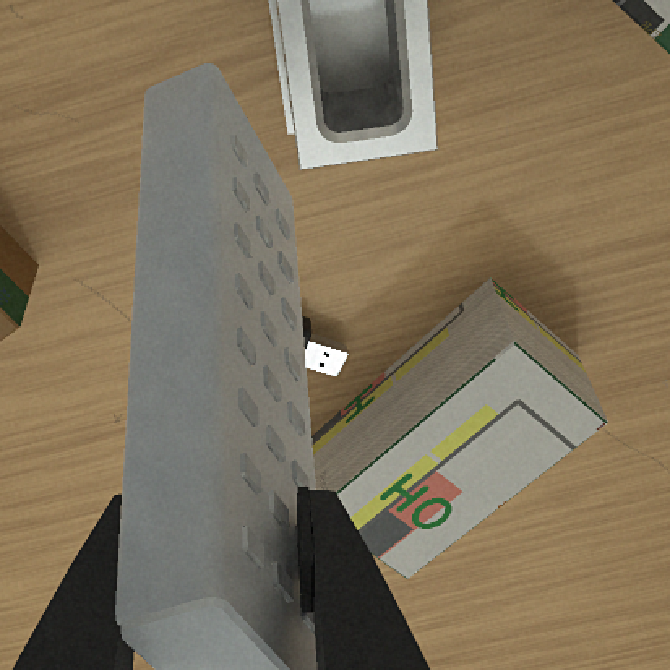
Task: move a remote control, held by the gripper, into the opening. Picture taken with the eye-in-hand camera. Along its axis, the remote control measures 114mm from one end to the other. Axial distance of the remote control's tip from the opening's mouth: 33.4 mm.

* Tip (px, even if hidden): [221, 148]
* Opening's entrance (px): [356, 44]
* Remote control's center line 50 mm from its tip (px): [225, 331]
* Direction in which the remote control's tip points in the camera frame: [-0.04, -0.75, 0.67]
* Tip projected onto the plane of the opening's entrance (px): [223, 89]
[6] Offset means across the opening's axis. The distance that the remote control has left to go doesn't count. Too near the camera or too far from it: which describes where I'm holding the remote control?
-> Too far from it.
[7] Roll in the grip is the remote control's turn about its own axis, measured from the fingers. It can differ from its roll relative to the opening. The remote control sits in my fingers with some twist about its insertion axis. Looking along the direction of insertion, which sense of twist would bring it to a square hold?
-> Clockwise
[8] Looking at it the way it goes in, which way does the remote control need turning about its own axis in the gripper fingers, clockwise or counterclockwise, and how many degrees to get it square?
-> 25° clockwise
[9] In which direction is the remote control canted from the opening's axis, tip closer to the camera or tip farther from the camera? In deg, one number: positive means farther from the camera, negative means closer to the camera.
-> -14
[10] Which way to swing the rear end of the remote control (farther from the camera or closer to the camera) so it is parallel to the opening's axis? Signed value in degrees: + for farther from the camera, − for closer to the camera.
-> -14
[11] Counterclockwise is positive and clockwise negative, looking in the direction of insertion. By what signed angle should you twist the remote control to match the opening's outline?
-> -17°
